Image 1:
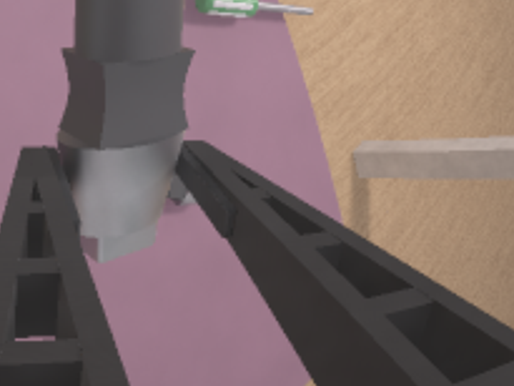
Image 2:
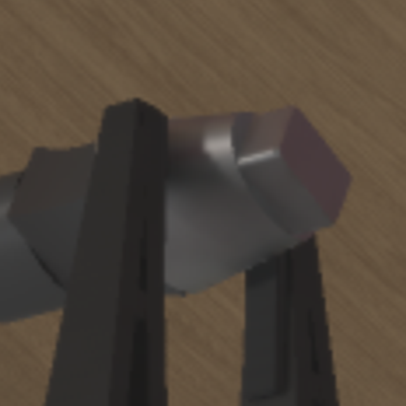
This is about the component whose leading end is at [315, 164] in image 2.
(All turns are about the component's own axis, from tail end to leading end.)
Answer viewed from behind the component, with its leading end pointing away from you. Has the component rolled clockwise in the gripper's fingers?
no

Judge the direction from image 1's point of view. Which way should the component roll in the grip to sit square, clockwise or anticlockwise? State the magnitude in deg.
24.7 degrees clockwise

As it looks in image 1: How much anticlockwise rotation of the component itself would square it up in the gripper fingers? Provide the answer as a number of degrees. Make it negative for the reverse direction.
-24.7

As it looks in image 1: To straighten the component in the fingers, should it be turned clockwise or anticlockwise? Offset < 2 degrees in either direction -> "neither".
clockwise
